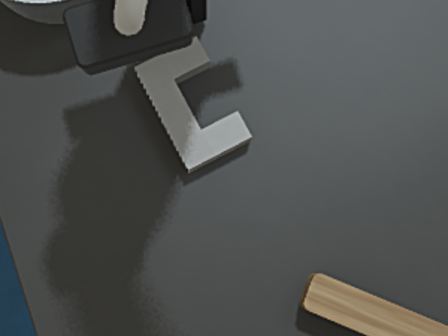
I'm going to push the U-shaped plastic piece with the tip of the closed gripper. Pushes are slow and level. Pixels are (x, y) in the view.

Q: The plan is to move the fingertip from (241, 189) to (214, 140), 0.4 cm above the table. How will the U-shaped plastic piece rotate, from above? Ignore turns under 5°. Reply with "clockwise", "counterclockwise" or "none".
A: none
